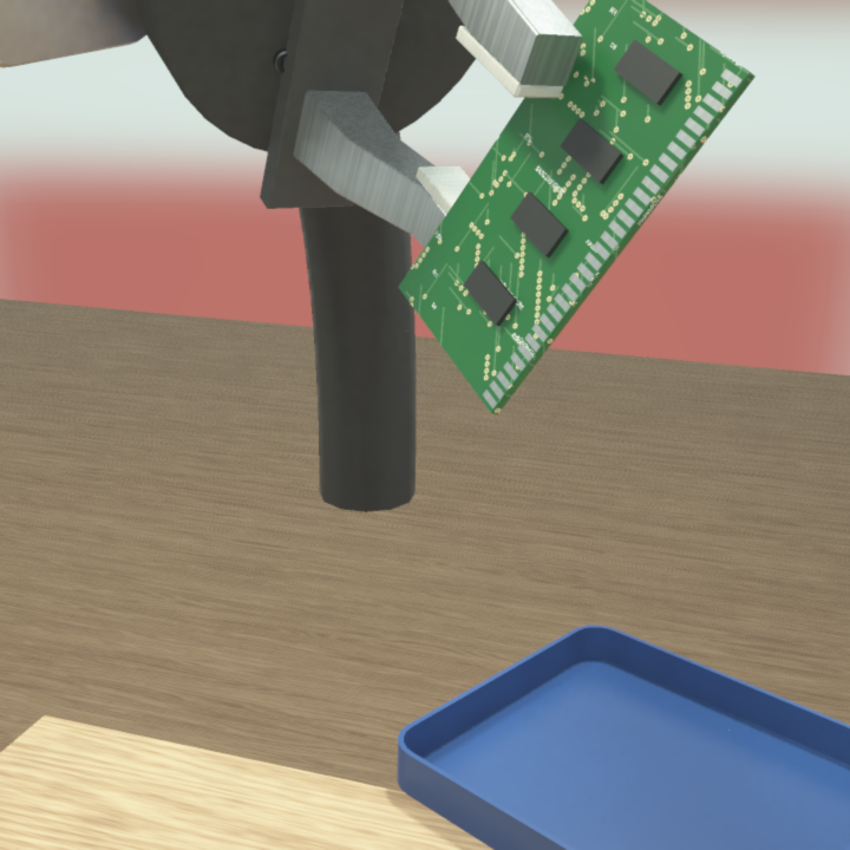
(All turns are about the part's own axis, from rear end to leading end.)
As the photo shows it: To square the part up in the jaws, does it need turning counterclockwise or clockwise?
Counterclockwise

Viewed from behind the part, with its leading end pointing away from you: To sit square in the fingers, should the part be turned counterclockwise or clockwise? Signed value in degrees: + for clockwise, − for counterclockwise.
+22

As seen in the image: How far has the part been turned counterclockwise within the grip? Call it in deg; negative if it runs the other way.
-22

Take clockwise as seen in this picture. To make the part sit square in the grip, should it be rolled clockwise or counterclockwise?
Counterclockwise
